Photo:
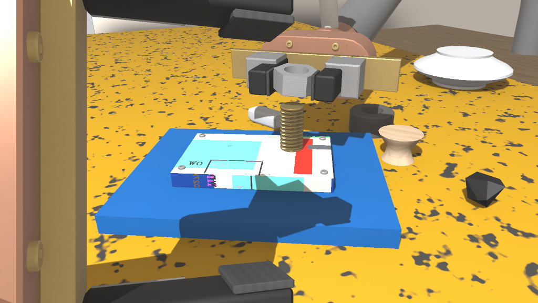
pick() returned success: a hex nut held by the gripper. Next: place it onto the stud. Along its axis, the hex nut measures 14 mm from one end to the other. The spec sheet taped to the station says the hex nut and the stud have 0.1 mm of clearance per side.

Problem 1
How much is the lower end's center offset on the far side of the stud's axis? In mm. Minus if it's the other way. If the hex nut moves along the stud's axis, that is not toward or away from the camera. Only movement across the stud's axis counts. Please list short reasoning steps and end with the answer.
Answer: Lower end at x=295, y=89, stud at x=291, y=105
Gap along the axis ≈ 8.3 mm
Pushed straight on, it lands at x=294, y=101
Its miss has a component of 3.3 px to the far side
Scale that way ≈ 0.49 px/mm
Offset = 3.3 / 0.49 = 6.7 mm
=> 6.7

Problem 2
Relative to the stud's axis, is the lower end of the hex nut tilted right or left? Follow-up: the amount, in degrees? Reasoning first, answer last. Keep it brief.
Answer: Lower end at x=295, y=89
10 mm back along its center line: x=296, y=75
If it were straight, that would be at x=295, y=74
The difference has a component of 1.0 px right
At about 1.55 px/mm, that's 1.0 / 1.55 = 0.6 mm
Its tail end leans asin(0.6 / 10) = 3° that way, so its lower end points left
=> 3° left

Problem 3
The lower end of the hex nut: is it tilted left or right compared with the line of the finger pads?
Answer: Left

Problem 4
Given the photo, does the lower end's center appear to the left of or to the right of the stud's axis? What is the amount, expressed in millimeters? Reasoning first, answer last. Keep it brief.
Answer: Lower end at x=295, y=89, stud at x=291, y=105
Gap along the axis ≈ 8.3 mm
Pushed straight on, it lands at x=294, y=101
Its miss has a component of 3.0 px right
Scale that way ≈ 1.52 px/mm
Offset = 3.0 / 1.52 = 2.0 mm
=> 2.0 mm right

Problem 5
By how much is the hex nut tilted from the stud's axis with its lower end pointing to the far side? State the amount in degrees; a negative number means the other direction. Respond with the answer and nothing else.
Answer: 4
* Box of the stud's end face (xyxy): [280, 101, 302, 109]
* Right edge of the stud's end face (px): x=302, y=105
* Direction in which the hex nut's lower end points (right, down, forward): [-0.04, 0.87, 0.49]
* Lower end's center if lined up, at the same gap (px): x=291, y=92
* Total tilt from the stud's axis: 5°
